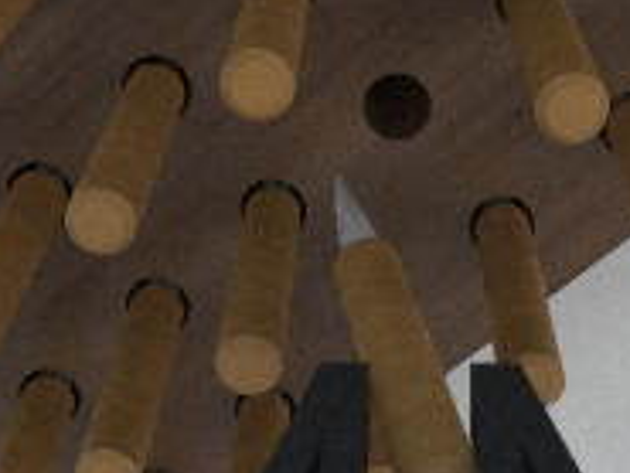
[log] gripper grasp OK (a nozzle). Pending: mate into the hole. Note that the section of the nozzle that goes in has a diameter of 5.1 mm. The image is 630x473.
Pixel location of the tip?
(337,179)

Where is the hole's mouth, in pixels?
(397,107)

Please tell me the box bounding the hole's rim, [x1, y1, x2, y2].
[362, 73, 431, 140]

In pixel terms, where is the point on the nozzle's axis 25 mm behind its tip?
(369,274)

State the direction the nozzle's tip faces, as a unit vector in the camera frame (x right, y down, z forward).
[-0.17, -0.53, 0.83]

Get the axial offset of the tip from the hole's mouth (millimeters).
13 mm

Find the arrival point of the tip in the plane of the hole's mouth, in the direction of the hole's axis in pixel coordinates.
(339,143)

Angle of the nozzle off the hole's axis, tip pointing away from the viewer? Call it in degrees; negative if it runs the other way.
-2

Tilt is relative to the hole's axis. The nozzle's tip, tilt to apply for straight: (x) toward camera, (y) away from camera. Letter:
y

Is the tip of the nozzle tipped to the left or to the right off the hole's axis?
Left

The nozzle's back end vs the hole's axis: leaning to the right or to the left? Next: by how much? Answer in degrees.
Right, 9°

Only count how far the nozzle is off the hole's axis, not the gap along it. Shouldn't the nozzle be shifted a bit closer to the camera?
Yes

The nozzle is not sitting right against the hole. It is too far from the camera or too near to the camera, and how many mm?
Too far from the camera, by 5 mm.

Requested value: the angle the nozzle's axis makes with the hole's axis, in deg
9°
